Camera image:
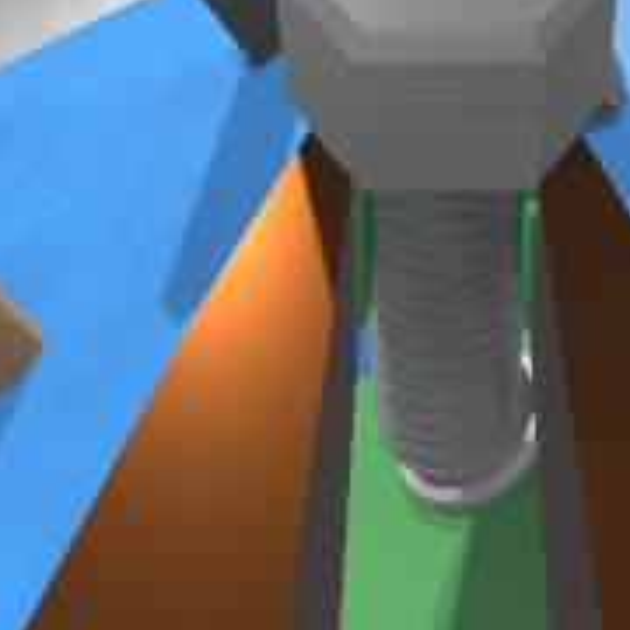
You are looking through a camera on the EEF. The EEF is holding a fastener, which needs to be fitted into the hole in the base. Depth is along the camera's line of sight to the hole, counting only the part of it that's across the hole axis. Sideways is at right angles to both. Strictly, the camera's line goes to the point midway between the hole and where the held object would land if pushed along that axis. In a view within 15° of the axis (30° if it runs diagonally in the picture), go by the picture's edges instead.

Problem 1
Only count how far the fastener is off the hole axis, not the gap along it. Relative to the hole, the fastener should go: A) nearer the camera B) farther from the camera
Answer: B
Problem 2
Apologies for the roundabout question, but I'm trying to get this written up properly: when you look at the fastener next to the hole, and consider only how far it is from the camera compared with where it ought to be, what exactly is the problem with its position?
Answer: It's too close to the camera
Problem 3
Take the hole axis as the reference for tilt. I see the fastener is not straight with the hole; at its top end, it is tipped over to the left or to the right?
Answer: It is tipped to the right.
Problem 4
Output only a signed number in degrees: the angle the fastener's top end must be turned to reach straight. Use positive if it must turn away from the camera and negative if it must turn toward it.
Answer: 19
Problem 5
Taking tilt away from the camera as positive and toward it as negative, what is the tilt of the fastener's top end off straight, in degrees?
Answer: -19°
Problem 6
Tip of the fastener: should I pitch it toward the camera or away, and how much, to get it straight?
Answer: Toward, 19°
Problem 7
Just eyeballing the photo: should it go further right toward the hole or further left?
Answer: It should go further right.
